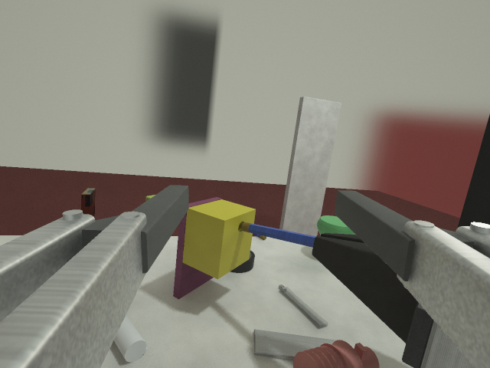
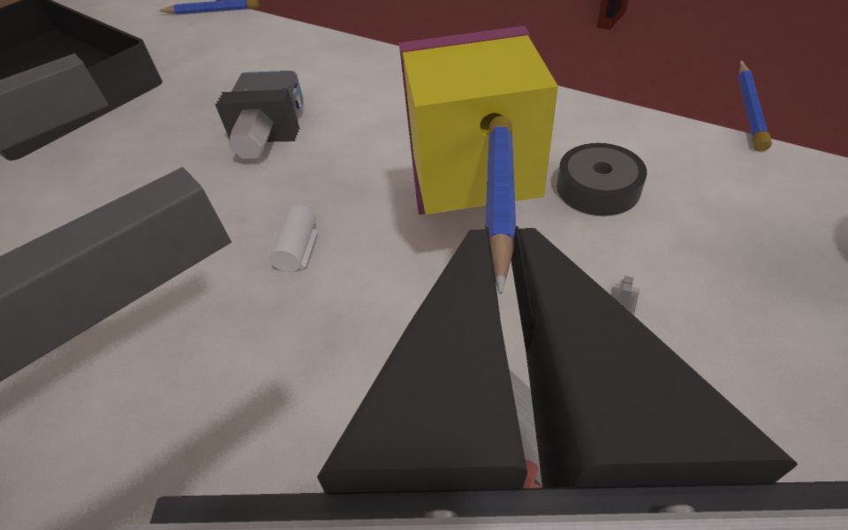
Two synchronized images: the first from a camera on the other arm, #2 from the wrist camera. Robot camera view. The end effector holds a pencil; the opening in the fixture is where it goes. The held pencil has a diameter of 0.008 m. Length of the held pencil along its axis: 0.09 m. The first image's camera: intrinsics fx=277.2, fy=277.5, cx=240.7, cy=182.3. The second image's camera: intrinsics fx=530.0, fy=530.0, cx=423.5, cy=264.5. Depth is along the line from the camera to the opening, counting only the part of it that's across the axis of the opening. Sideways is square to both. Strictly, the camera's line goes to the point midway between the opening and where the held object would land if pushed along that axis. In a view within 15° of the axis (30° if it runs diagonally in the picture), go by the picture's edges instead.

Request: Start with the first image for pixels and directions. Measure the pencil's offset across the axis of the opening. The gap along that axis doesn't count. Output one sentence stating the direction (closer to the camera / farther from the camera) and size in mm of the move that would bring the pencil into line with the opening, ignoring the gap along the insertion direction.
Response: Move it 2.5 mm closer to the camera.
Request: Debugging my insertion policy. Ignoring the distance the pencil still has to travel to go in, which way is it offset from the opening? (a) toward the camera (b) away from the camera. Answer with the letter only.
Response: b
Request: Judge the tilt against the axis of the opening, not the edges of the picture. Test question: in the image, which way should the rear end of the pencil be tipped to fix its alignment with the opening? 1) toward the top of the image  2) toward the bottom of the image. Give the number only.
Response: 2
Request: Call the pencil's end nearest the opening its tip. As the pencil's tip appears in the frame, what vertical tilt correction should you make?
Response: Tip tilted up
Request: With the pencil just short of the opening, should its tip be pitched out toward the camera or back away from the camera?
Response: Out toward the camera
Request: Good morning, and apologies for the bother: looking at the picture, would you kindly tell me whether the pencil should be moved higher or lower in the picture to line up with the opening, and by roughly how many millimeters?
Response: Lower, by 0.9 mm
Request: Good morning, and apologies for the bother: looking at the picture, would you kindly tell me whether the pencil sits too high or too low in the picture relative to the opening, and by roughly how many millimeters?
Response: Too high, by 0.9 mm
